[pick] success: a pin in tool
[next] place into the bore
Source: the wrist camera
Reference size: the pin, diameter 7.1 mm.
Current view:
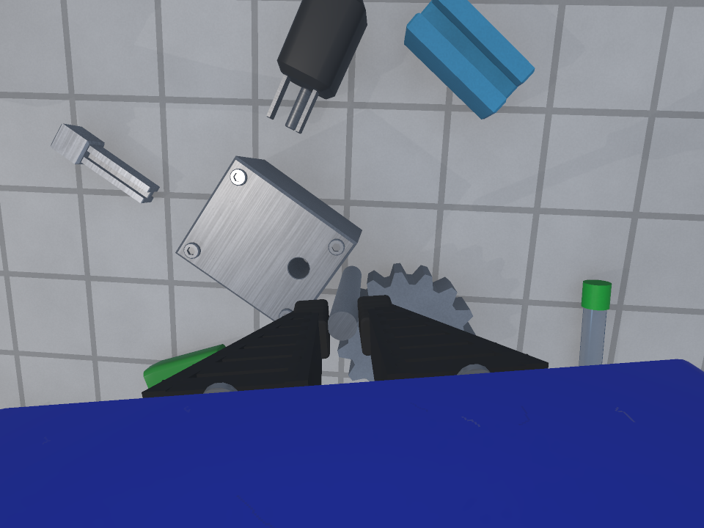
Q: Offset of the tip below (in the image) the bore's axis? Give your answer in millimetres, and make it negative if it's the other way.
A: 1.5
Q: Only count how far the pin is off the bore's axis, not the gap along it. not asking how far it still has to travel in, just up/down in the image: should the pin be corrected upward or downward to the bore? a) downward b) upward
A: b
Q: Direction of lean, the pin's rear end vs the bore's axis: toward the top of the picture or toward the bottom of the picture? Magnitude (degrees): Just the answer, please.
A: up, 1.3°
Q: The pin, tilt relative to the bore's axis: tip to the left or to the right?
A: left
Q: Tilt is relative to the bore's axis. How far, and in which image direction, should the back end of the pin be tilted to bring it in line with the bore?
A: 1.7° to the left
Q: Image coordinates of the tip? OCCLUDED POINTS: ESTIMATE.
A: (351, 275)
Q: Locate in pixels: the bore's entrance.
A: (298, 268)
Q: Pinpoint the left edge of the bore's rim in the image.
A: (288, 268)
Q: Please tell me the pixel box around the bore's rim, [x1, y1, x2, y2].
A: [288, 257, 309, 278]
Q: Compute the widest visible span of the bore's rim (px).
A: 22 px
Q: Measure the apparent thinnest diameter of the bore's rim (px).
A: 21 px
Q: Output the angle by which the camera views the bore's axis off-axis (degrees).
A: 16.3°
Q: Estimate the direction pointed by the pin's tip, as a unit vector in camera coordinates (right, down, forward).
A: [0.04, -0.18, 0.98]
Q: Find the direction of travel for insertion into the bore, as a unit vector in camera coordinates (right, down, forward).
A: [0.07, -0.20, 0.98]
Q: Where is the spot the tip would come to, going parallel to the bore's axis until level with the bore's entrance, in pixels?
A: (352, 273)
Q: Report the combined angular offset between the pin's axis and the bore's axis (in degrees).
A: 2.2°
